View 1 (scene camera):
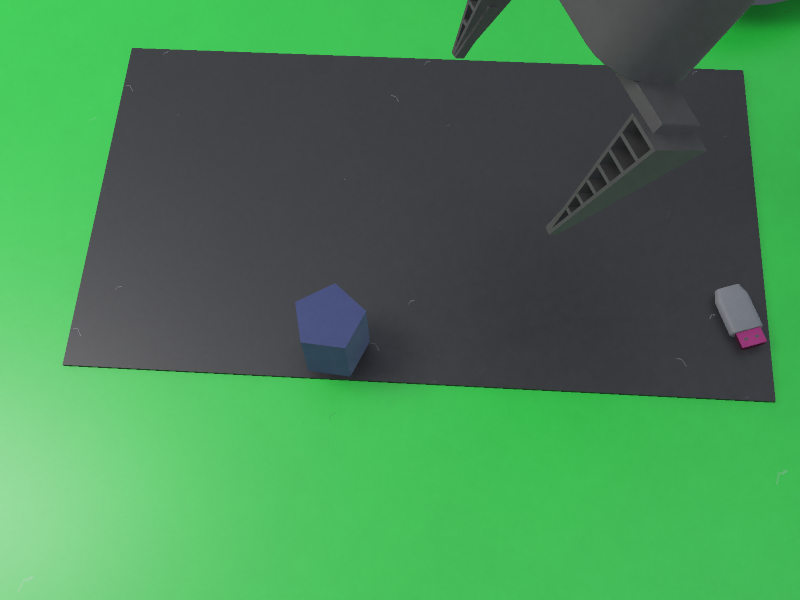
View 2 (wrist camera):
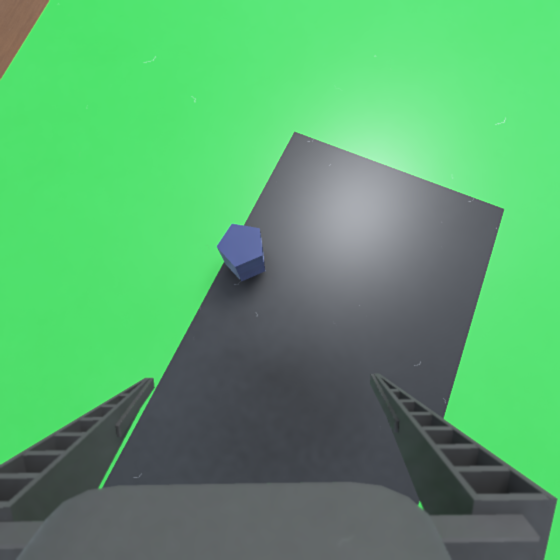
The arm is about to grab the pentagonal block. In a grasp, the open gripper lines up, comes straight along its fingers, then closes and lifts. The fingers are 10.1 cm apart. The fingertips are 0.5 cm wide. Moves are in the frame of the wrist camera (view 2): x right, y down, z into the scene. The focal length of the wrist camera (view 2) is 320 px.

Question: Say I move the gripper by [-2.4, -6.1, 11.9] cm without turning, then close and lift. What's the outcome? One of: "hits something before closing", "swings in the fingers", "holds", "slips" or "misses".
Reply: holds

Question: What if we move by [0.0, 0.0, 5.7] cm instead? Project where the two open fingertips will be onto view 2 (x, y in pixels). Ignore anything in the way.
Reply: [188, 354] and [345, 352]

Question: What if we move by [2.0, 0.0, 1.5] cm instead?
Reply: [205, 373] and [400, 369]
